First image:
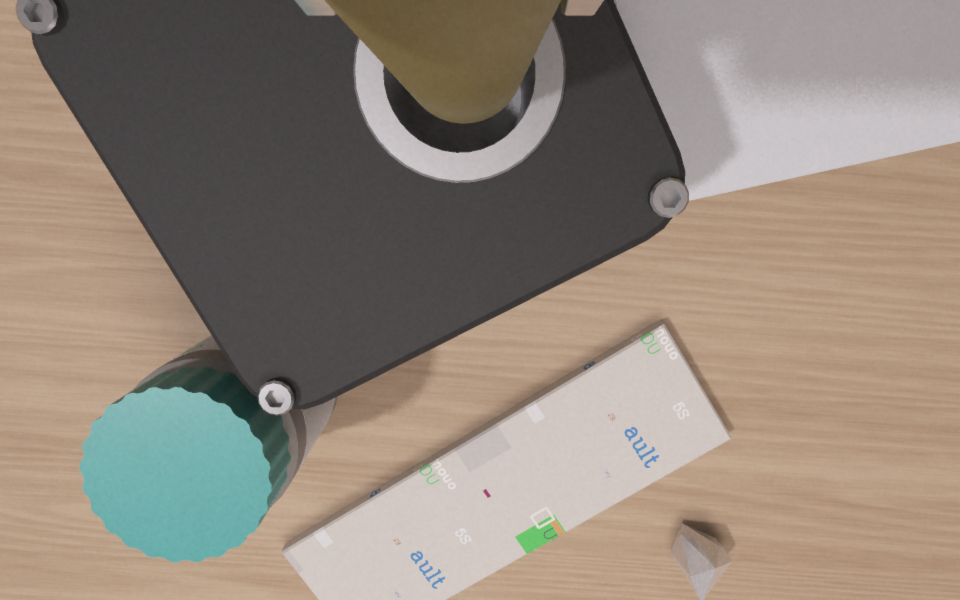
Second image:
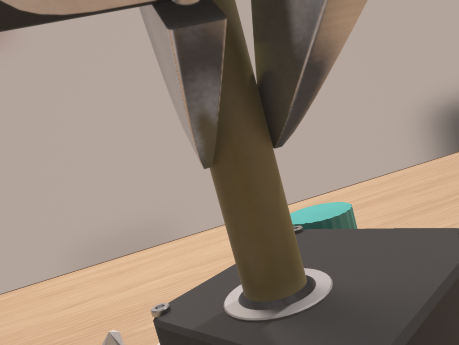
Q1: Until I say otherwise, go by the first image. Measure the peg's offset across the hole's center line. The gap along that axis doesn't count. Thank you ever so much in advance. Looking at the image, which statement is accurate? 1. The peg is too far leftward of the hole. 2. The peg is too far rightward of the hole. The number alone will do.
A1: 2
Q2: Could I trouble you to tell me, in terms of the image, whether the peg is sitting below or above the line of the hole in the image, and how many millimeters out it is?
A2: Above, 2 mm
